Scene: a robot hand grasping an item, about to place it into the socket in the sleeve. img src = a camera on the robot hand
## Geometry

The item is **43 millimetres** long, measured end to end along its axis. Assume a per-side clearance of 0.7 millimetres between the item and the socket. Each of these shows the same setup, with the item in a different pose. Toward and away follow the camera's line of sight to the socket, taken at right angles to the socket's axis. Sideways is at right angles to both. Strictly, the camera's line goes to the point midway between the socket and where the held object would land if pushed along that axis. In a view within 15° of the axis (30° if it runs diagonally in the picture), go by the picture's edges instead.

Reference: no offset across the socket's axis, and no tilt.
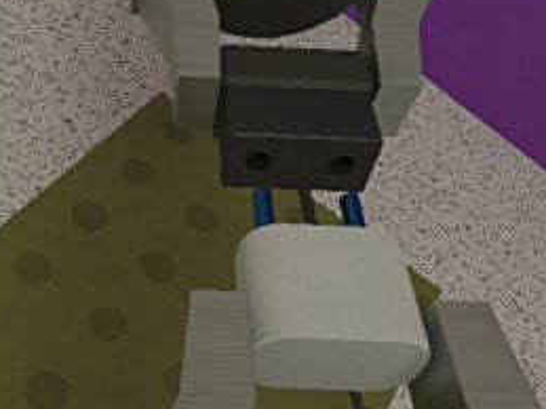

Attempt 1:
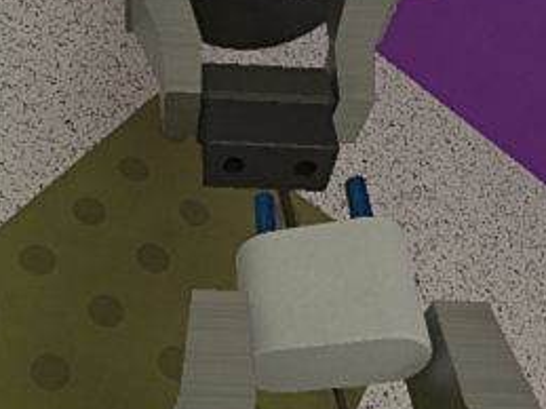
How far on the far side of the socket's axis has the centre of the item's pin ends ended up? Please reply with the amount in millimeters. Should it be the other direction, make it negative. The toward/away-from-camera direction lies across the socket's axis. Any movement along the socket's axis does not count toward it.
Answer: -15.3
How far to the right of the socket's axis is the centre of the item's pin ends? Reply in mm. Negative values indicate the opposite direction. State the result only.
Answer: 8.2
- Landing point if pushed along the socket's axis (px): (294, 112)

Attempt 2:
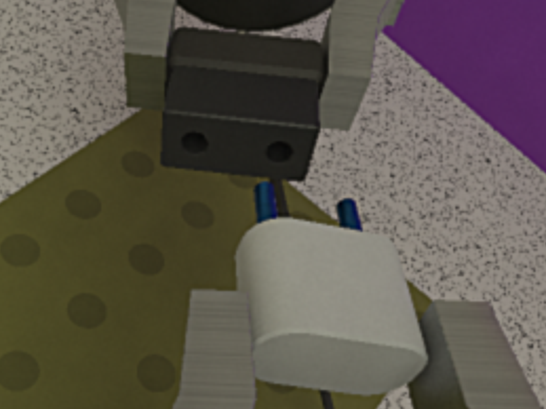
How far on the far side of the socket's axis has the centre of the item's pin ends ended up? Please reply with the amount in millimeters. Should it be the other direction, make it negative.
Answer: 5.4
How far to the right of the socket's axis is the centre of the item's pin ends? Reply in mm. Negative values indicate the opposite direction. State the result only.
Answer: 15.1
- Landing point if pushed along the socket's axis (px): (304, 166)

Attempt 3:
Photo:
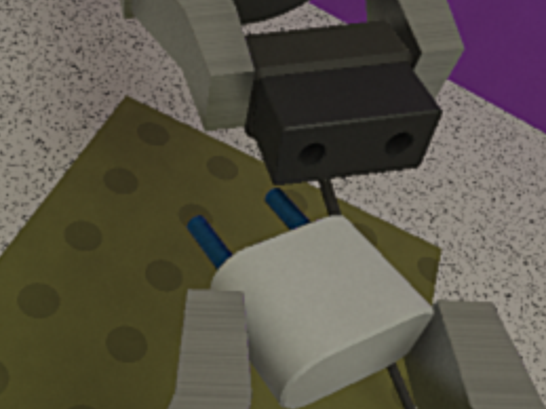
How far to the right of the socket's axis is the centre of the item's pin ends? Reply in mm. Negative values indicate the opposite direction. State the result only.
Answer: -27.3
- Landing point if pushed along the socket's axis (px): (228, 191)

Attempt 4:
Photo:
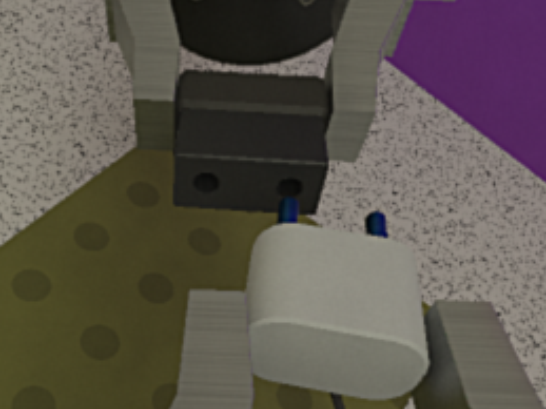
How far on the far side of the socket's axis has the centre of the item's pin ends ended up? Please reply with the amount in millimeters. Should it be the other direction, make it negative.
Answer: 4.2
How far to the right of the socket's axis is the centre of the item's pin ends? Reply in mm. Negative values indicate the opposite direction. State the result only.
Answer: 18.1
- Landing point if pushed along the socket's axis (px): (329, 192)
